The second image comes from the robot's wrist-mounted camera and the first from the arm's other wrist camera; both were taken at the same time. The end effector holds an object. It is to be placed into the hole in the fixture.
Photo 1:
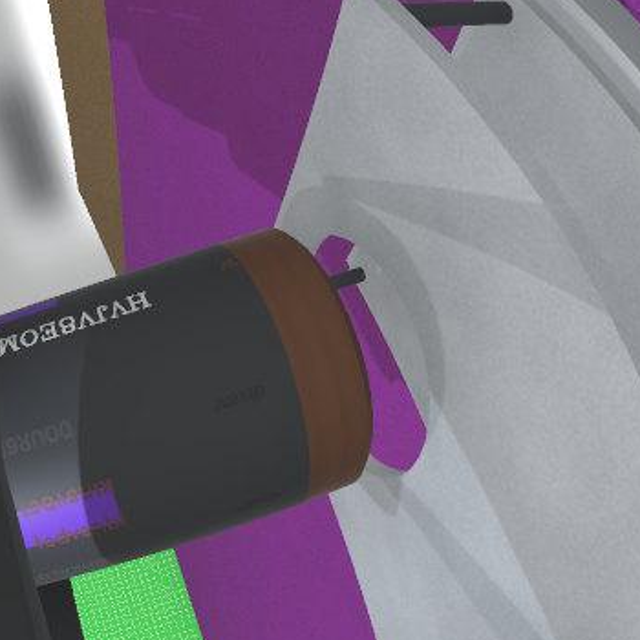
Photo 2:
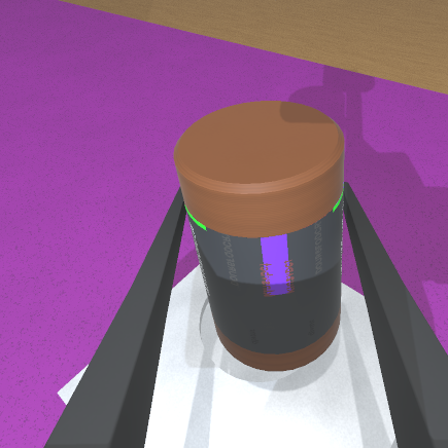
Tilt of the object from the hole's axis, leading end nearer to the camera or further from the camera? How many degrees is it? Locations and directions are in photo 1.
6 degrees nearer

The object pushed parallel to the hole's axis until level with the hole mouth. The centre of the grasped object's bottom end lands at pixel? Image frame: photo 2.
(276, 327)

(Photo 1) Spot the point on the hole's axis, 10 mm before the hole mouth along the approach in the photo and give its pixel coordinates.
(316, 372)

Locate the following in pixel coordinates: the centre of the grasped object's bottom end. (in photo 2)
(276, 311)

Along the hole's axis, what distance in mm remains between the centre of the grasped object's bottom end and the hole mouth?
14 mm

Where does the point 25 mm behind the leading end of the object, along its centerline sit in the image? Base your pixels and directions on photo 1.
(205, 392)

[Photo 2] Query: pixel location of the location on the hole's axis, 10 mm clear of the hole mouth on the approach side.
(259, 306)

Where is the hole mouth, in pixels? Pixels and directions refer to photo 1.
(352, 359)

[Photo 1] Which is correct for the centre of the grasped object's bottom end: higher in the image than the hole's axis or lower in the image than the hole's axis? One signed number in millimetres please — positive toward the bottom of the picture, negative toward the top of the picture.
-4

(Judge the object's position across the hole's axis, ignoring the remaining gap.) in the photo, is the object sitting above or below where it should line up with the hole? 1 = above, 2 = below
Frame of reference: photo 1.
1

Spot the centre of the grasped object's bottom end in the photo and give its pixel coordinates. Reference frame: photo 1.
(313, 355)

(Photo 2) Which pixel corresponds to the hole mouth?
(259, 317)

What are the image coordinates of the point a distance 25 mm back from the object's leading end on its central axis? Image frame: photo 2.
(272, 274)

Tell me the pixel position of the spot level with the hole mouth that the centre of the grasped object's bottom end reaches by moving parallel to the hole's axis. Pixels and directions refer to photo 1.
(363, 337)

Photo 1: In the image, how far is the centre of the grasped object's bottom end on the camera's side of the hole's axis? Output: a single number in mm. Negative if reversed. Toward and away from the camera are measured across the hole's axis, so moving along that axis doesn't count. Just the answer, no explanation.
9

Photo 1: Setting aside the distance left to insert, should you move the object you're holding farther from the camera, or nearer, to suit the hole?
Farther

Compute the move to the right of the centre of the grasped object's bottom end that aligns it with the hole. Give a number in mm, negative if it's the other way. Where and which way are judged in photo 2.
-8

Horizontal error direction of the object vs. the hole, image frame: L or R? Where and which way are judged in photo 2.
R

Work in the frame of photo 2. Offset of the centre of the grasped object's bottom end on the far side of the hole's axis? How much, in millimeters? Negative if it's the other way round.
-5

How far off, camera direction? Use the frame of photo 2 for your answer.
5 mm too close to the camera.
